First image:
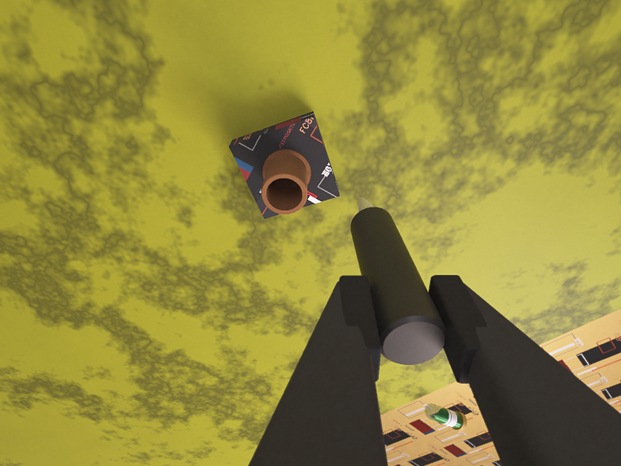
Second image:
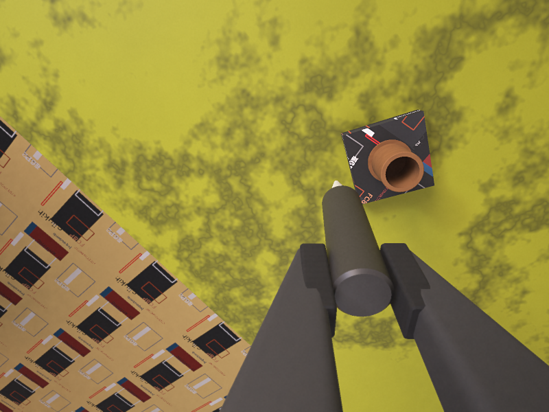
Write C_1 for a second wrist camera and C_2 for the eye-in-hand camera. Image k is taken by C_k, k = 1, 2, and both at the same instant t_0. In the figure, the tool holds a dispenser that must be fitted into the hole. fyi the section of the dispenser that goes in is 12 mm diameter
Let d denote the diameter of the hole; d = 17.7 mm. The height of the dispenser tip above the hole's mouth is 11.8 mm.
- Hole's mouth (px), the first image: [284, 194]
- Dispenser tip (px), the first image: [362, 199]
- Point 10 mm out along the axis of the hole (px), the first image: [283, 204]
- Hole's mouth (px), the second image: [402, 172]
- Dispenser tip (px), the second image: [336, 182]
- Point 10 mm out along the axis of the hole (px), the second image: [408, 177]
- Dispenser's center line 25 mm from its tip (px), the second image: [341, 202]
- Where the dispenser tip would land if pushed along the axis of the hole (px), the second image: [334, 176]
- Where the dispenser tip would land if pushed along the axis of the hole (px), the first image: [358, 188]
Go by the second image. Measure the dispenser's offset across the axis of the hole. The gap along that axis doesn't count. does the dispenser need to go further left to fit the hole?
no
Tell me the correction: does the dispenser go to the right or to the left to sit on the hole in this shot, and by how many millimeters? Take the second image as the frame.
To the right, 36.2 millimeters
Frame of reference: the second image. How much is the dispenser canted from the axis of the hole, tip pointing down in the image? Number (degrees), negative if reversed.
-4
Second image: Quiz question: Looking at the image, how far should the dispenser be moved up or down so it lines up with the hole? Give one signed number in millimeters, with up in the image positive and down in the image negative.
+3.0 mm
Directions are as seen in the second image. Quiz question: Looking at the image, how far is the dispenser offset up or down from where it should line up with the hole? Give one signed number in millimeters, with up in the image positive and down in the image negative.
-3.0 mm
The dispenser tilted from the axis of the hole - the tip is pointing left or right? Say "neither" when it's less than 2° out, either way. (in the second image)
neither
